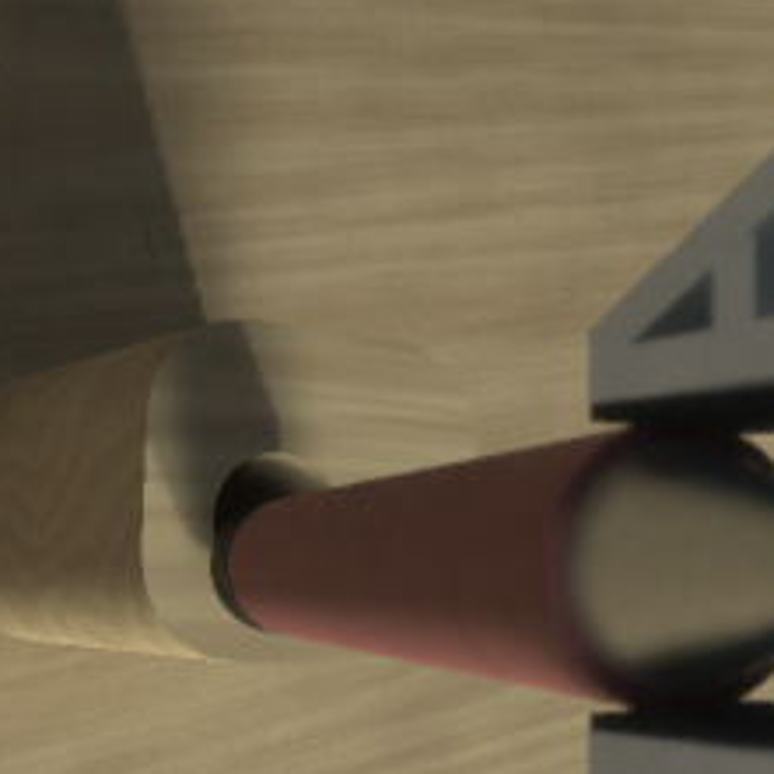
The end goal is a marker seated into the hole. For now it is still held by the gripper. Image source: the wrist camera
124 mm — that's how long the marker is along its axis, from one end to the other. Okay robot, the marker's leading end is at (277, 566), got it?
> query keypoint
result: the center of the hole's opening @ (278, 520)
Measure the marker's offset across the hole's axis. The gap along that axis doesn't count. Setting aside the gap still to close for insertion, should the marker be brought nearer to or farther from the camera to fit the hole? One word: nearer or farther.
farther
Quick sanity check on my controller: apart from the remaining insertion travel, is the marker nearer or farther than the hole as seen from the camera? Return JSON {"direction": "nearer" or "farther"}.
{"direction": "nearer"}
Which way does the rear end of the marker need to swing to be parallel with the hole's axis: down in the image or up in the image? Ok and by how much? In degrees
0°
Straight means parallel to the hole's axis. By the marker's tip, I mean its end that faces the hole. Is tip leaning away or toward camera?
away
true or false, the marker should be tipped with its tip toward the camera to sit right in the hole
true
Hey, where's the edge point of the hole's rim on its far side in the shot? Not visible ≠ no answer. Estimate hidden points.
(340, 519)
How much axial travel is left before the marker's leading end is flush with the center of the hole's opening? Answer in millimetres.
4.0 mm
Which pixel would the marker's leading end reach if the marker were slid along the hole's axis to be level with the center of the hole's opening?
(261, 566)
